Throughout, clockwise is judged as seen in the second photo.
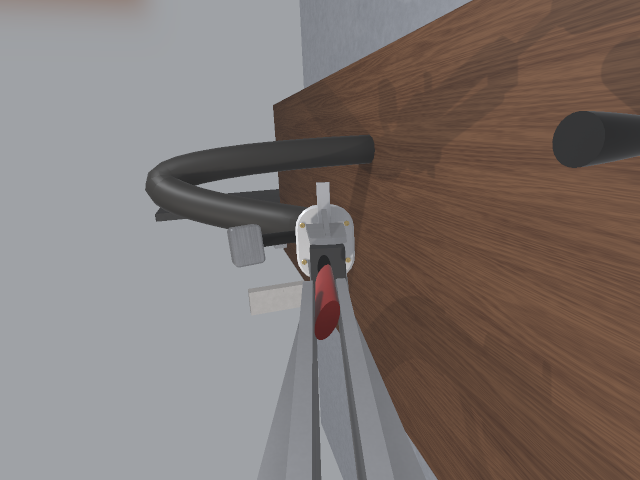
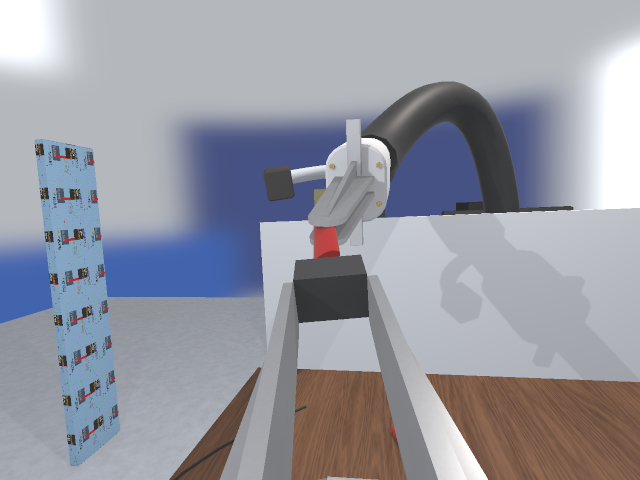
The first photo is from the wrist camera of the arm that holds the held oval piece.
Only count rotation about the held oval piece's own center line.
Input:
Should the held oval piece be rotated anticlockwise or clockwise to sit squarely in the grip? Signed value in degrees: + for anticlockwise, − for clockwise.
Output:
-28
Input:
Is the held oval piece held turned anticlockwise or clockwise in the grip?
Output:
Anticlockwise
